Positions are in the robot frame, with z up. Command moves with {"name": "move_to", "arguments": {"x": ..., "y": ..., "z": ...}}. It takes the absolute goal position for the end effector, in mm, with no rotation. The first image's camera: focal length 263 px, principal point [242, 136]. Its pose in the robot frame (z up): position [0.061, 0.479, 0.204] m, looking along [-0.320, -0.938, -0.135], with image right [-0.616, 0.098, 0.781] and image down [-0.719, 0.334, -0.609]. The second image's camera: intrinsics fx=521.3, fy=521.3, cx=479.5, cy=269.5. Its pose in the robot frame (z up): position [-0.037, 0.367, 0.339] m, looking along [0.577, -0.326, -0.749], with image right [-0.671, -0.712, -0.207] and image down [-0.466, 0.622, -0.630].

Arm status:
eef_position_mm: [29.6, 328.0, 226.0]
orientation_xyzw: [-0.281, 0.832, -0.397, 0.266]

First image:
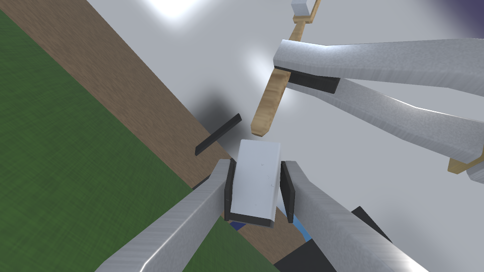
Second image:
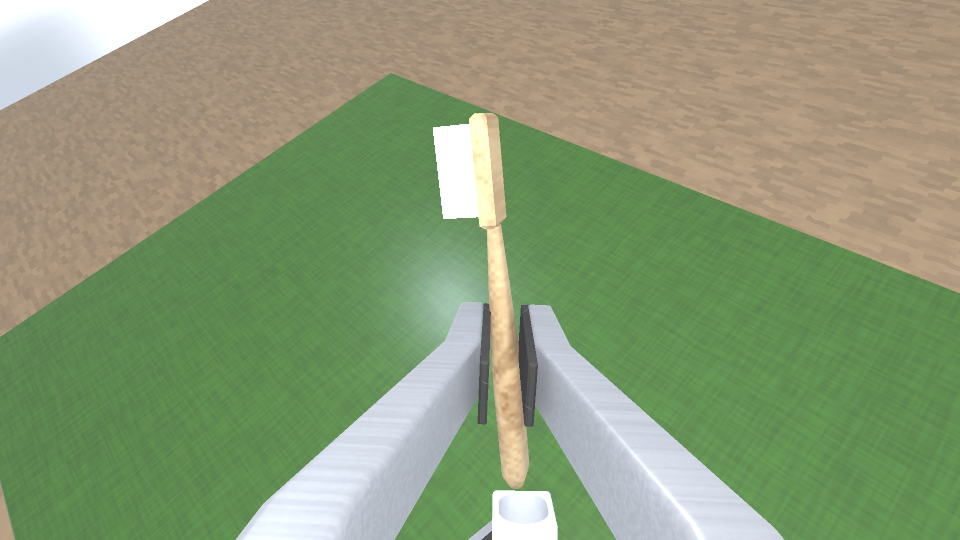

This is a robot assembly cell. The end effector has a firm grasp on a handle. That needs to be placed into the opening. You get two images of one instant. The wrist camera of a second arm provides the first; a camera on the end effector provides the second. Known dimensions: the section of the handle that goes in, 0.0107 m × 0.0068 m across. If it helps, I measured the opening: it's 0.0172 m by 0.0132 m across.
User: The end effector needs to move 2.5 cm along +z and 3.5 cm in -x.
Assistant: {"name": "move_to", "arguments": {"x": -5.4, "y": 328.0, "z": 251.0}}
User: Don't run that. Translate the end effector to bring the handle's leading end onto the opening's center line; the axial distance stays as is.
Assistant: {"name": "move_to", "arguments": {"x": 26.4, "y": 328.4, "z": 228.6}}
